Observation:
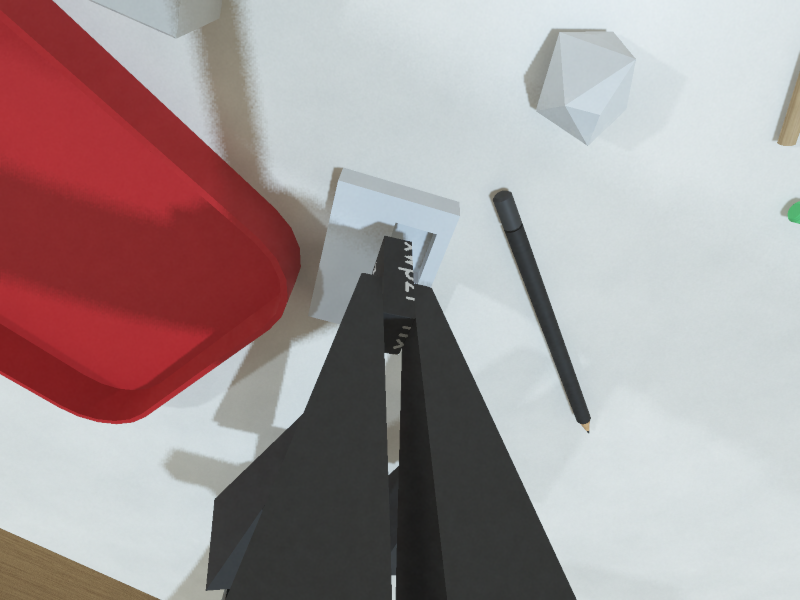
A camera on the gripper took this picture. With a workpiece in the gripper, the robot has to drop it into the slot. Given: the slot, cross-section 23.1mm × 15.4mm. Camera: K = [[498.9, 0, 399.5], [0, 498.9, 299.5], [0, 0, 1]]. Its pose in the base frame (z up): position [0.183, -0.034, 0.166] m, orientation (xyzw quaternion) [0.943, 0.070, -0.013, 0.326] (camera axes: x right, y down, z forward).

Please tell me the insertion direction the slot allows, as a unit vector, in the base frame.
[0.00, 0.00, -1.00]
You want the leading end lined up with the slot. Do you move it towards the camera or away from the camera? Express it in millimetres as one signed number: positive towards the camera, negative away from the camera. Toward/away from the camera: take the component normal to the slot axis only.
-3
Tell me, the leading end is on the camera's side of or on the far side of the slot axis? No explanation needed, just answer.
camera's side
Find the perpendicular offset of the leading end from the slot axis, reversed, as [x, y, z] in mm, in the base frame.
[5.6, -3.3, 0.0]
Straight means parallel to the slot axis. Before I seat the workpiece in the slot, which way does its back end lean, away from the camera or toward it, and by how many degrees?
Away from the camera, by 5.9 degrees.
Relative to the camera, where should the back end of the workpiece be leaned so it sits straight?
Toward the camera
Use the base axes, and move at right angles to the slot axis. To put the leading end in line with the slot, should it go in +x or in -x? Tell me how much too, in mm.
6 mm +x
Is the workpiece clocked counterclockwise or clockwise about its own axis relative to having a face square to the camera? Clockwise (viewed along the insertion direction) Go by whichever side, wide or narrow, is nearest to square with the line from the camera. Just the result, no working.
clockwise
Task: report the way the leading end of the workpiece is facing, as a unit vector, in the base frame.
[-0.09, 0.10, -0.99]
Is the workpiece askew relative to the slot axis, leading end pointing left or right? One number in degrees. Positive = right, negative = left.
-5.3
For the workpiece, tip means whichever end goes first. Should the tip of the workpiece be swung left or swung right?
It should be swung right.
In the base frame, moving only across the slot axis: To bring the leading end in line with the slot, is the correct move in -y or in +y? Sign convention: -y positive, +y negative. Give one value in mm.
3
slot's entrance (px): (407, 254)
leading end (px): (391, 257)
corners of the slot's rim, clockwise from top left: (395, 222), (437, 234), (417, 284), (379, 273)
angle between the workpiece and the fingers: 0.0 degrees
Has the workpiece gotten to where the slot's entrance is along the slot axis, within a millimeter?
no
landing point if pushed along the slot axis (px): (393, 245)
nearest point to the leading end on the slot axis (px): (405, 267)
